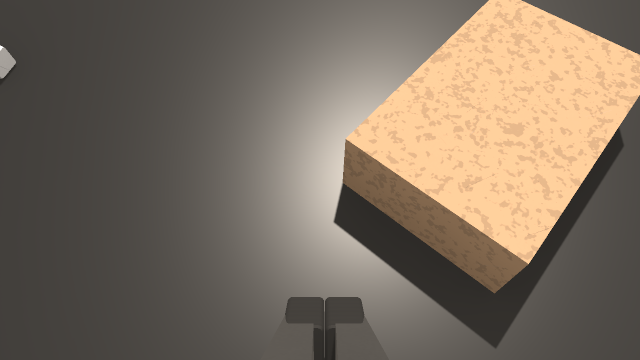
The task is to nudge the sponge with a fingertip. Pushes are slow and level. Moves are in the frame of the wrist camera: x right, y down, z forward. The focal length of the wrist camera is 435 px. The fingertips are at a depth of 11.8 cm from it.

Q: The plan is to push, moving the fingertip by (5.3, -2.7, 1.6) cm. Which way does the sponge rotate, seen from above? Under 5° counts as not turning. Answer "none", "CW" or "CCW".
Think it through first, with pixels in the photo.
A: The push goes from (324, 329) to (495, 223).
In the photo, it goes mostly right.
The center of mass is at (497, 124).
The push's line passes below the center of mass.
Pushing right, below the center of mass, turns it counterclockwise.
Answer: CCW

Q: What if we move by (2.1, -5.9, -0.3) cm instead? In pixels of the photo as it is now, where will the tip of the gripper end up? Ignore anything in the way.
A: (405, 110)

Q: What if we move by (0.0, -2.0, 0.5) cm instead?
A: (324, 254)
